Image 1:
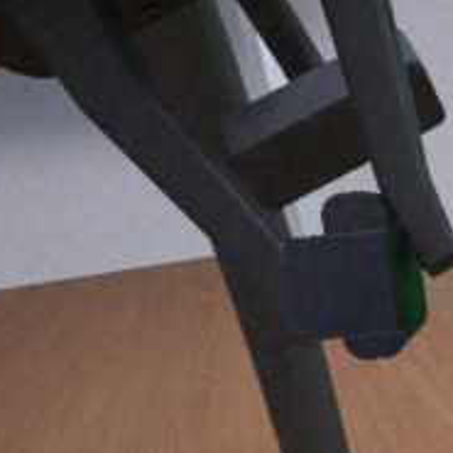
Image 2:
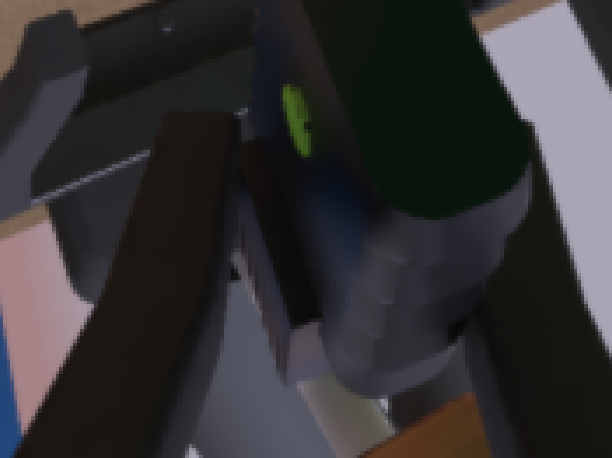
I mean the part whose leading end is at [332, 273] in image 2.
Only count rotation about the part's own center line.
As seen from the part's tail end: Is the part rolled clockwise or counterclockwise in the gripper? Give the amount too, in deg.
counterclockwise, 23 degrees

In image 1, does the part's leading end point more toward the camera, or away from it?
toward

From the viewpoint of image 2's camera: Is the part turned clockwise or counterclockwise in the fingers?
counterclockwise

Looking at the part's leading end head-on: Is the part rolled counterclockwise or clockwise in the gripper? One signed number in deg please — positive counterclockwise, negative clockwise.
-23

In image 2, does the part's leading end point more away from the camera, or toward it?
away

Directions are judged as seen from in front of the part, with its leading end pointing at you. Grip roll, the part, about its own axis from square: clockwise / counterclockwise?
clockwise
